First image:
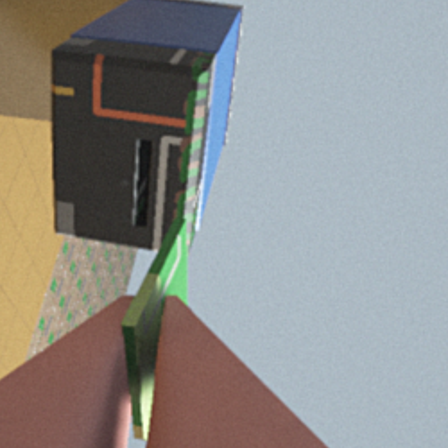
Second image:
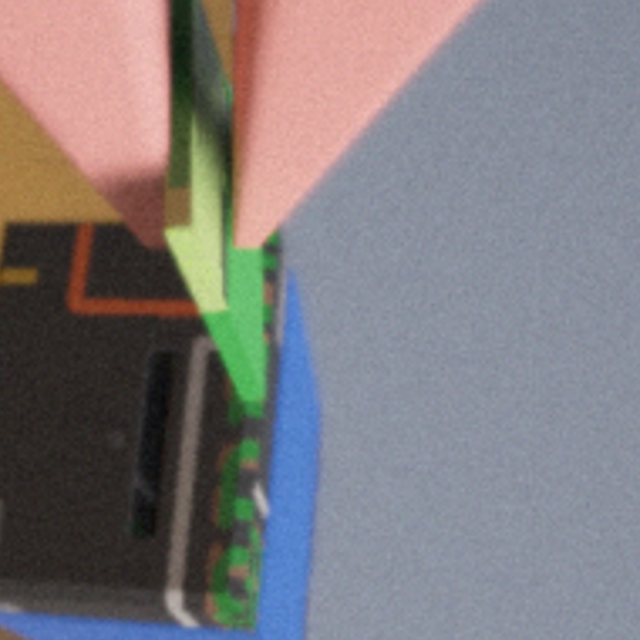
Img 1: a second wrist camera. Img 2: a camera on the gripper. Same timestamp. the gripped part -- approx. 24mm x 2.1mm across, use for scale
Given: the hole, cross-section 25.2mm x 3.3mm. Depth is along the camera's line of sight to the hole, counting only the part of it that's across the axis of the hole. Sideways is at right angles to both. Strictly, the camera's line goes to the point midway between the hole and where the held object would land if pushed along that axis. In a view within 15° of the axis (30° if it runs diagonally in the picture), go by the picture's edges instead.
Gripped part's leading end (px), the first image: [182, 273]
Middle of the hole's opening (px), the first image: [142, 185]
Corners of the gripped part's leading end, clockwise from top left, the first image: [175, 217], [186, 218], [188, 323], [178, 322]
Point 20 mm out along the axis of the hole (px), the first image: [121, 224]
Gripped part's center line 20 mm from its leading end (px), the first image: [155, 338]
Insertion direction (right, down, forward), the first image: [0.15, -0.52, 0.84]
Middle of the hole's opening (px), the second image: [152, 440]
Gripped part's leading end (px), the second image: [251, 287]
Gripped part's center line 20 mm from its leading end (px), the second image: [211, 177]
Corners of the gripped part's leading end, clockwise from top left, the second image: [238, 184], [259, 182], [265, 400], [243, 401]
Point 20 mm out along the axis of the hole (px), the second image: [118, 388]
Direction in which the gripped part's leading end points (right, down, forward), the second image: [0.20, 0.22, 0.96]
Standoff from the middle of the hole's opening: 40 mm
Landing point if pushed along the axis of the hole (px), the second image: [287, 415]
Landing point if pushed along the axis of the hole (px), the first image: [209, 181]
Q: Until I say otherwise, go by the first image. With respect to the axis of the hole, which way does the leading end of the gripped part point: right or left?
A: Right
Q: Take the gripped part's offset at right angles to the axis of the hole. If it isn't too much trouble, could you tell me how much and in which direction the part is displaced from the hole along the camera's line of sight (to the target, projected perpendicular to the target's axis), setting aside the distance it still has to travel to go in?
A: 9 mm toward the camera
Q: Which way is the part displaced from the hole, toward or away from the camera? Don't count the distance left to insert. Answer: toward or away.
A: toward
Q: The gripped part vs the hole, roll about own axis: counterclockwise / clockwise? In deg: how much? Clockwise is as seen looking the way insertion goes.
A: 6.5° counterclockwise
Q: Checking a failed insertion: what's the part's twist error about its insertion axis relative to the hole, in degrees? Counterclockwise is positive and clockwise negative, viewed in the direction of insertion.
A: 6.5°
